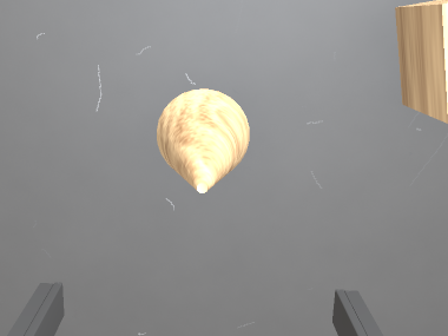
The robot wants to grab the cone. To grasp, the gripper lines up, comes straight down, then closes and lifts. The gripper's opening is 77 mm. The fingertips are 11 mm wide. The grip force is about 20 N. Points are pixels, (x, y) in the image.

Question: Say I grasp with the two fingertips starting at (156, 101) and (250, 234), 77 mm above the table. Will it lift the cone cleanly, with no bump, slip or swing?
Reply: Yes
